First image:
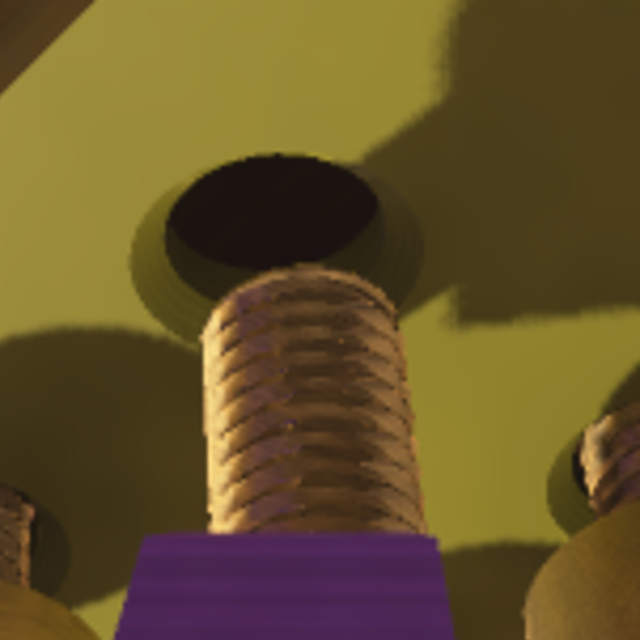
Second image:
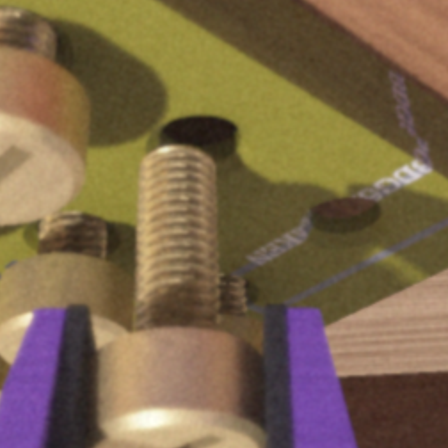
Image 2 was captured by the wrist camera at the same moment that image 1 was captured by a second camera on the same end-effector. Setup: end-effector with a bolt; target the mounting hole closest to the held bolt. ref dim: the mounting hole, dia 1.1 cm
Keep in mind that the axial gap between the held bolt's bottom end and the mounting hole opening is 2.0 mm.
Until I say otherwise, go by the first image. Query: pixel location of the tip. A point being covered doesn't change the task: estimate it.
(301, 329)

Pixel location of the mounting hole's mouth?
(277, 259)

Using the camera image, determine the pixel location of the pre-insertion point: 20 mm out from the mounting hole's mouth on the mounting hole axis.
(303, 591)

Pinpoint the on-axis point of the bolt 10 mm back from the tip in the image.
(315, 488)

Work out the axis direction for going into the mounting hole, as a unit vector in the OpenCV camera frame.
[-0.10, -0.66, 0.74]

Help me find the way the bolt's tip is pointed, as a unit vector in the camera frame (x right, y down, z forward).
[-0.10, -0.66, 0.74]

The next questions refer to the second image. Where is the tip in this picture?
(177, 166)

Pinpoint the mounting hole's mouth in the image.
(200, 149)

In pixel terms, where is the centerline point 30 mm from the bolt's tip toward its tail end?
(176, 392)

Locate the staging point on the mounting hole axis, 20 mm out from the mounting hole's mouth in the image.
(202, 287)

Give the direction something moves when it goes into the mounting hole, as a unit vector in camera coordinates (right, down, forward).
[-0.03, -0.76, 0.65]

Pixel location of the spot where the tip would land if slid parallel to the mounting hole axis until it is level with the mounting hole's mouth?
(177, 154)

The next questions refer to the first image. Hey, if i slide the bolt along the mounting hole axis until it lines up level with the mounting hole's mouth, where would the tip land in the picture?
(299, 300)

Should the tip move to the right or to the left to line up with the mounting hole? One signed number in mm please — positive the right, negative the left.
-0.9

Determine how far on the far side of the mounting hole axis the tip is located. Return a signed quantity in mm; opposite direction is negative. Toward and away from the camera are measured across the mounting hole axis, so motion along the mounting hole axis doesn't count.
+3.0
